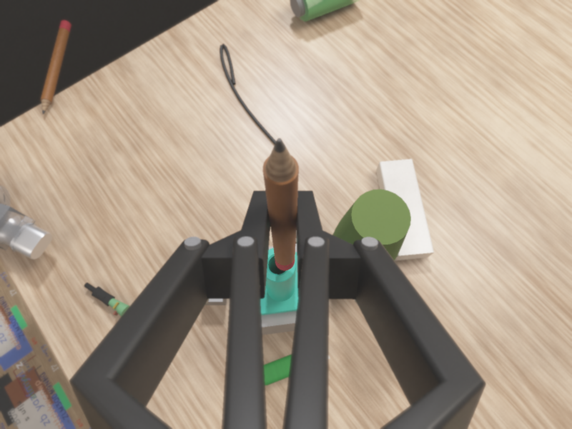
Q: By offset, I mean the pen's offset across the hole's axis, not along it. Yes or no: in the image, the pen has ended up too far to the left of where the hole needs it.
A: No
